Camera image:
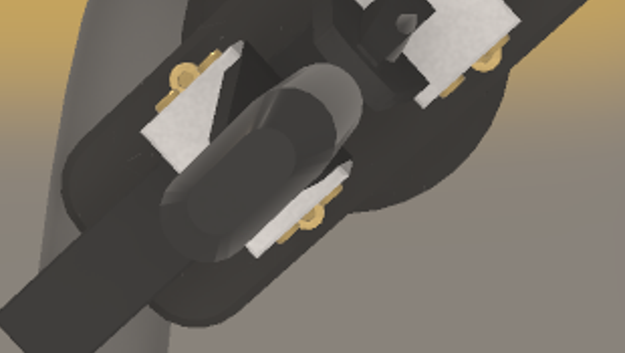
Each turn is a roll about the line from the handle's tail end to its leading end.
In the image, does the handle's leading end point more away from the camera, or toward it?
toward
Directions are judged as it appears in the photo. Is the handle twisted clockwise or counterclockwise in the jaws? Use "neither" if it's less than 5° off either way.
neither
